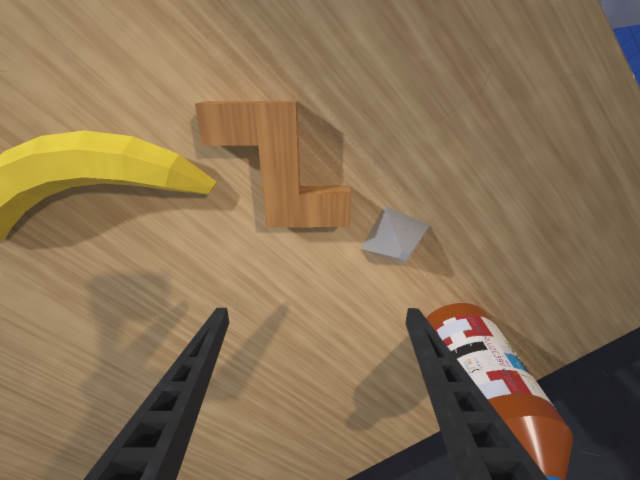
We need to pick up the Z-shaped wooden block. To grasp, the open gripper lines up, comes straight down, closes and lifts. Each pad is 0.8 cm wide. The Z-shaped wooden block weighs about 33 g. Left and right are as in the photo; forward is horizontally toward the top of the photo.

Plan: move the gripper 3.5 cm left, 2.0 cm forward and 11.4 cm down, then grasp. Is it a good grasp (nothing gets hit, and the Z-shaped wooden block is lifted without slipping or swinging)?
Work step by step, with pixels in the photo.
Open fingertips: (215, 180) and (319, 181)
Their height above the table: -0.6 cm
Way in: a finger hits the Z-shaped wooden block at (325, 198).
Answer: No.

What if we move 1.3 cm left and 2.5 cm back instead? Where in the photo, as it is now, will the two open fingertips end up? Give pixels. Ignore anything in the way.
(205, 360) and (369, 360)

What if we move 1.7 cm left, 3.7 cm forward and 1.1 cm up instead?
(148, 247) and (375, 248)

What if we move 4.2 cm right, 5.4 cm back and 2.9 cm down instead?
(329, 355) and (456, 356)

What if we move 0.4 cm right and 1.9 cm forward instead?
(231, 274) and (422, 275)
